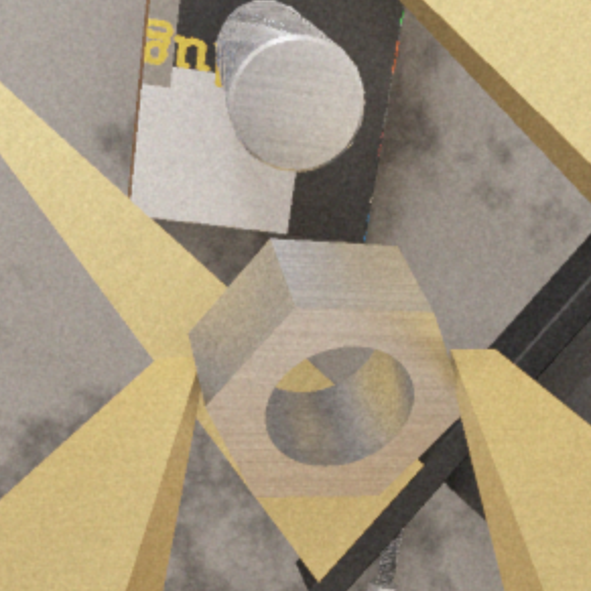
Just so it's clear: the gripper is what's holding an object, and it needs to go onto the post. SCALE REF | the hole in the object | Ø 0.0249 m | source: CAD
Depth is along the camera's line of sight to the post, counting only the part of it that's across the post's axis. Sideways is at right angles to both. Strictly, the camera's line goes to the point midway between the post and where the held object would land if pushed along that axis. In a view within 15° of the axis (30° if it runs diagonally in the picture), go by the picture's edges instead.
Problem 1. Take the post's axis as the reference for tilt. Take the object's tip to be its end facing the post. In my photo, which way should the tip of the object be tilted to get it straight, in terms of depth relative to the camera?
Away from the camera

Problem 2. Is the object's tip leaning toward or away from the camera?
It's leaning toward the camera.

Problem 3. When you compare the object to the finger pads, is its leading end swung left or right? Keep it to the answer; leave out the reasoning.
Left

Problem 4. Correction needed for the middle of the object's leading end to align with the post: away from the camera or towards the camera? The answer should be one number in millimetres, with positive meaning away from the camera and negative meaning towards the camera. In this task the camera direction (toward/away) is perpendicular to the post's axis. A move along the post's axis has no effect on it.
-37.1

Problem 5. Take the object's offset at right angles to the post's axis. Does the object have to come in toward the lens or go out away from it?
in

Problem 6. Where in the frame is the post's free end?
(297, 105)

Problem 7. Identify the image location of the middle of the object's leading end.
(312, 336)

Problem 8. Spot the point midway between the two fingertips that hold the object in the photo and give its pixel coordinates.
(326, 362)

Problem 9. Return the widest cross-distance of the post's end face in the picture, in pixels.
130 px

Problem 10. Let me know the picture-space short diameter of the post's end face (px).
127 px

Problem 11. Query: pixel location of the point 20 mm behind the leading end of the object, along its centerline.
(339, 407)

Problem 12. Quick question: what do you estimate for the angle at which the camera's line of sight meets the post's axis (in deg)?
10.3°

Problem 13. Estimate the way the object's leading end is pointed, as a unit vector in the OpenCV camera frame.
[-0.23, -0.58, 0.78]

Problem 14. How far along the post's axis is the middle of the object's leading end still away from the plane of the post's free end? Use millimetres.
Unclear when looking along the axis: about 2 to 22 mm. A side view would settle it.

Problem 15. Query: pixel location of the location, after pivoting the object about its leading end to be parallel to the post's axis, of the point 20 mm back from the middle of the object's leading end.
(326, 379)

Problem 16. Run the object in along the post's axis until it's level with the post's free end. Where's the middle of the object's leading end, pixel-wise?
(308, 321)
